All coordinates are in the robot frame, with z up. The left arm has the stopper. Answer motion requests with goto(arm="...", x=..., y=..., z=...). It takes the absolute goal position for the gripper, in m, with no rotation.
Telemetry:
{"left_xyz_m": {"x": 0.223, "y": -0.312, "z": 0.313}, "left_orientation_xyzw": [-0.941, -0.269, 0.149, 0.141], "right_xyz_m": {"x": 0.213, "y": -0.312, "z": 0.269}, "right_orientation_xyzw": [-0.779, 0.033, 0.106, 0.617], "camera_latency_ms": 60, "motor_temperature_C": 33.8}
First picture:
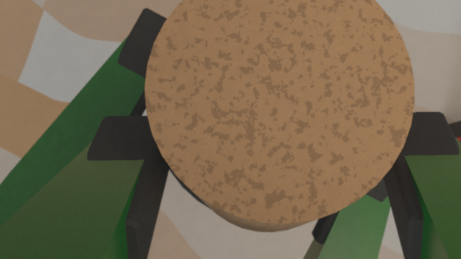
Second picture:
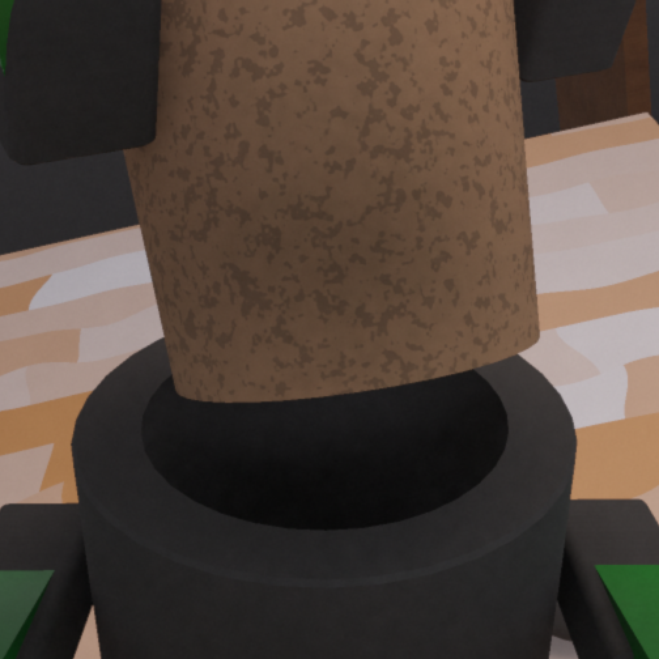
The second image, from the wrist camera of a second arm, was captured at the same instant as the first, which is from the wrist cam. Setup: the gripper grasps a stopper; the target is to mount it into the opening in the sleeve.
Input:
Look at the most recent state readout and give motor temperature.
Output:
33.8 C
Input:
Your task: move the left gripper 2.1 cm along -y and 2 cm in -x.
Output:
goto(arm="left", x=0.203, y=-0.333, z=0.313)
